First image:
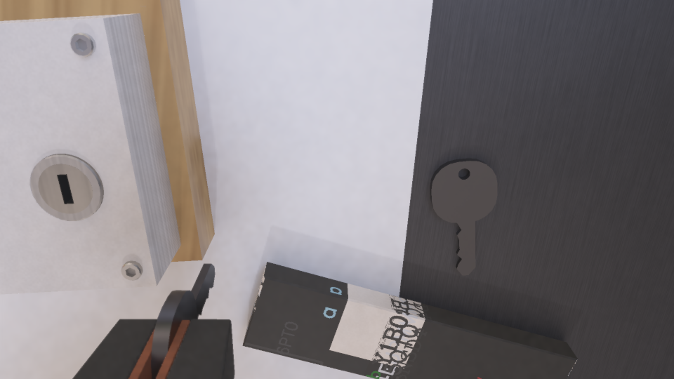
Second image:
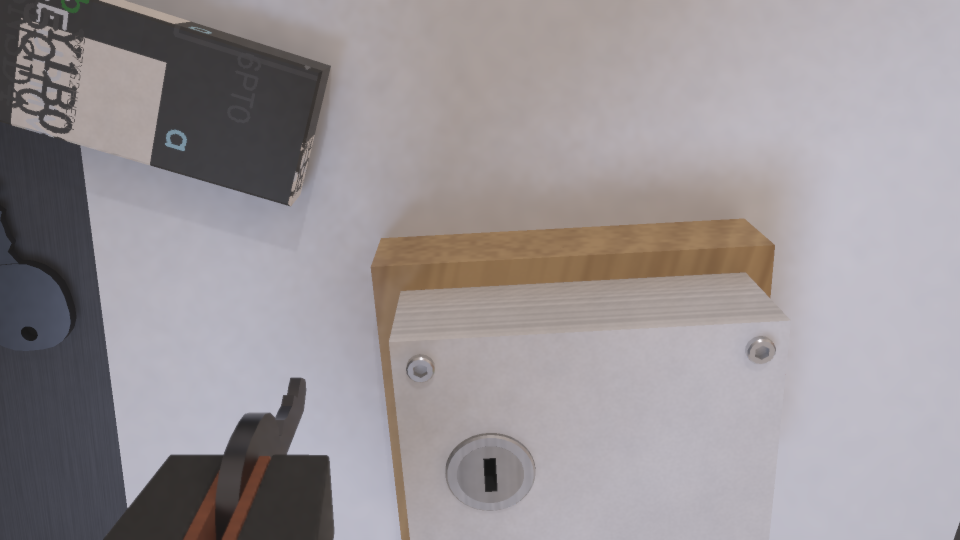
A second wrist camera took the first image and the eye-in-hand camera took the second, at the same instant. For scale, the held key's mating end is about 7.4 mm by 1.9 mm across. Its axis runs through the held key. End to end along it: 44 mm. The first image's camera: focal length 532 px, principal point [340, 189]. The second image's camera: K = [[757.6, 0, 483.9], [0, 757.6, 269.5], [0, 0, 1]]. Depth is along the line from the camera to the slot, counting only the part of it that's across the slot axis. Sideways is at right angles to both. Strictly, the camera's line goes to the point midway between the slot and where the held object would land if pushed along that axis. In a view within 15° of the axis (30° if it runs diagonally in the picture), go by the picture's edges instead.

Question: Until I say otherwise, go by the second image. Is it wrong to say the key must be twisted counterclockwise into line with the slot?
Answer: No
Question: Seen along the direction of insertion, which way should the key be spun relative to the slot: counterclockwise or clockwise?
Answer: It should be spun counterclockwise.
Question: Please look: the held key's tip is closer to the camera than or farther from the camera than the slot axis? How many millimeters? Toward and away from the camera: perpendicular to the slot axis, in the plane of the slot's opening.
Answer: Closer, 15.5 mm
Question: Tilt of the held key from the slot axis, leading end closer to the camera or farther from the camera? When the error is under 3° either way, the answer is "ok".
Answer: ok
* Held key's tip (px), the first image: [211, 270]
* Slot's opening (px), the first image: [65, 189]
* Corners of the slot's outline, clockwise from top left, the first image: [56, 174], [66, 174], [74, 203], [64, 204]
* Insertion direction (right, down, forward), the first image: [-0.02, -0.35, 0.94]
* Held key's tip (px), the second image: [300, 384]
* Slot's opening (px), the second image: [490, 475]
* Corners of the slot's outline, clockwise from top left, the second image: [483, 458], [495, 457], [497, 491], [485, 491]
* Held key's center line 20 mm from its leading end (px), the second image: [274, 446]
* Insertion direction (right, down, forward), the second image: [-0.02, -0.35, 0.94]
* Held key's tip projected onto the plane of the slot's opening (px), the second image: [303, 377]
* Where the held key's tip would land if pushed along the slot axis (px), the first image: [213, 265]
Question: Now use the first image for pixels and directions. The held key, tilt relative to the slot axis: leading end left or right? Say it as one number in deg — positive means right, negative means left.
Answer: 0
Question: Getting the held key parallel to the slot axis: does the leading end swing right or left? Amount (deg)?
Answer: 0°
